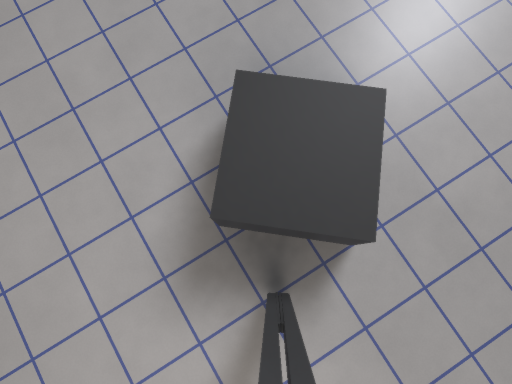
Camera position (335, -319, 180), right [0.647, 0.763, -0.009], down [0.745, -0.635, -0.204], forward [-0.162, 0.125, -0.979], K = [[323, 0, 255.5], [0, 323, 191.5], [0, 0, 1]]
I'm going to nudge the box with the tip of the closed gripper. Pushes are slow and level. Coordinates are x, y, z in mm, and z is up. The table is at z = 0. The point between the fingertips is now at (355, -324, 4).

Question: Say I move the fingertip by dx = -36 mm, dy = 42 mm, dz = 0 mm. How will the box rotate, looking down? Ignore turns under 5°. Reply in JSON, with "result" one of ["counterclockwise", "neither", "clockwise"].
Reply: {"result": "neither"}

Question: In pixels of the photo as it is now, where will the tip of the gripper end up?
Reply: (292, 194)

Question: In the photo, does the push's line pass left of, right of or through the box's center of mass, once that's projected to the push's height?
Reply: Through it
